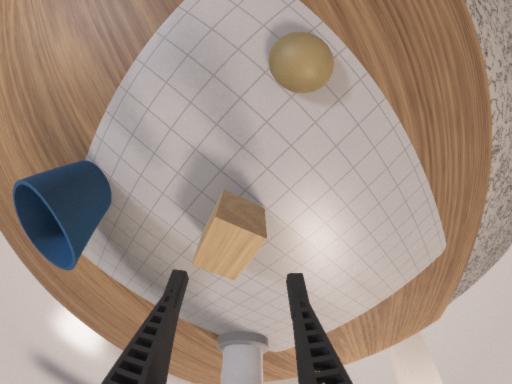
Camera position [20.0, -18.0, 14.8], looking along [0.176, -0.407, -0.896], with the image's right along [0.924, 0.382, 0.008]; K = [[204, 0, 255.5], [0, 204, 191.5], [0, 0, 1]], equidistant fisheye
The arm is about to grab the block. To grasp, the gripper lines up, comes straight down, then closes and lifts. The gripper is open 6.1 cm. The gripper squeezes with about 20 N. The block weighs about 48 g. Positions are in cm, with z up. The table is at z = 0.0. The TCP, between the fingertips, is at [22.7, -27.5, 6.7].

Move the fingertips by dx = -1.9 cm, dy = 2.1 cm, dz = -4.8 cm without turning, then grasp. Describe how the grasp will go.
A finger catches its edge, and pushes it aside.

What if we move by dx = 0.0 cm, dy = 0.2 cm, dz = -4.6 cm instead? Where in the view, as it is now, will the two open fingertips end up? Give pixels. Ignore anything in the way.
[203, 229] and [280, 230]

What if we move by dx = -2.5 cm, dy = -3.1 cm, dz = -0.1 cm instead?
[150, 285] and [231, 293]
